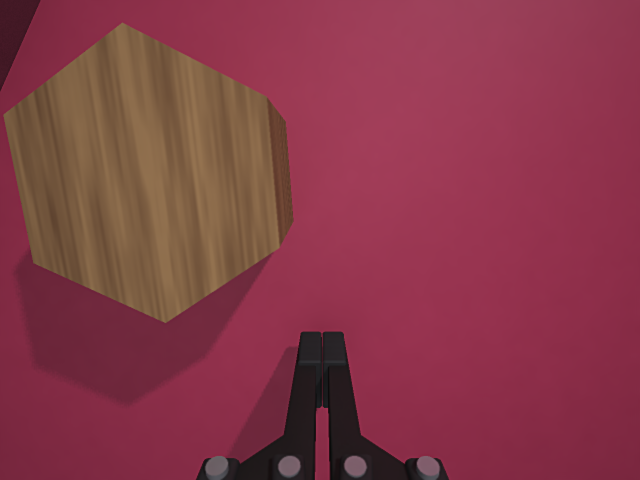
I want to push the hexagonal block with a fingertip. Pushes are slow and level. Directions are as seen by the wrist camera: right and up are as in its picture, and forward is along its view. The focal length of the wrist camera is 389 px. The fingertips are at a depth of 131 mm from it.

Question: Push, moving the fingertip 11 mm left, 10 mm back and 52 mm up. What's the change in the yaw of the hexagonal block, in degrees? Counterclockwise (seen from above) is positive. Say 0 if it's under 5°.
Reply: 13
